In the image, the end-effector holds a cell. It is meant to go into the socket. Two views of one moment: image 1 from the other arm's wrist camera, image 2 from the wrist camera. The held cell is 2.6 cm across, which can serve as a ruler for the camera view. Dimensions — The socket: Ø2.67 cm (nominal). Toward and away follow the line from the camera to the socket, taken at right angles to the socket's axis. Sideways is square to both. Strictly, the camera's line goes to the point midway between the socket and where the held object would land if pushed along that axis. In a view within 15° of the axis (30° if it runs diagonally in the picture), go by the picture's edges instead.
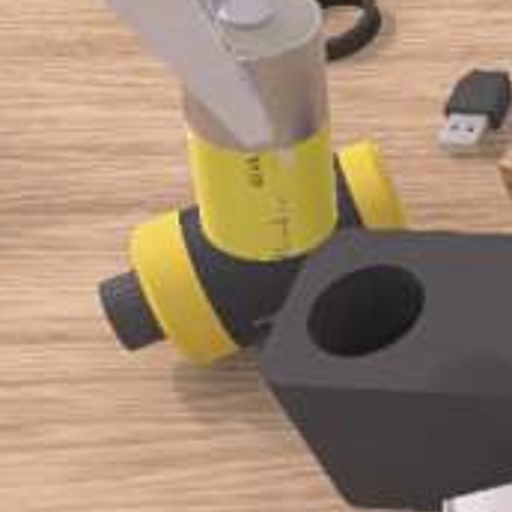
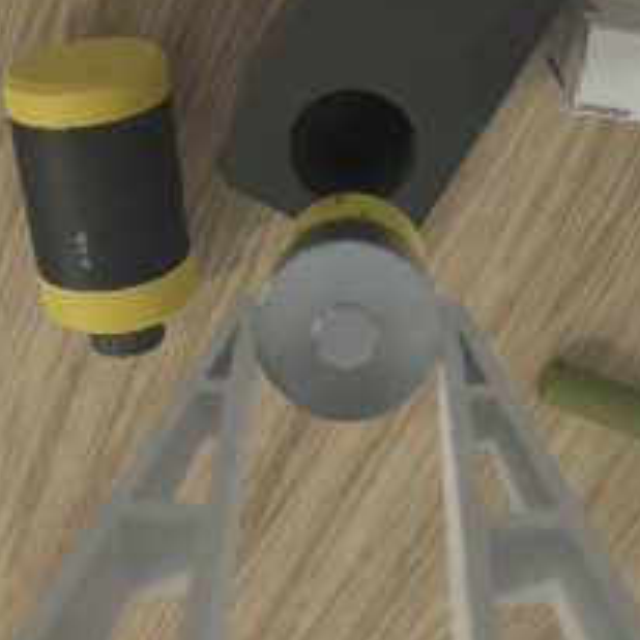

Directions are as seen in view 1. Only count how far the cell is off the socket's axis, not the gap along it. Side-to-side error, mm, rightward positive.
-7.9 mm
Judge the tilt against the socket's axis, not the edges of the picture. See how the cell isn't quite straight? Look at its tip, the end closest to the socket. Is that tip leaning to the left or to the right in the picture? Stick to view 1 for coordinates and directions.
Left
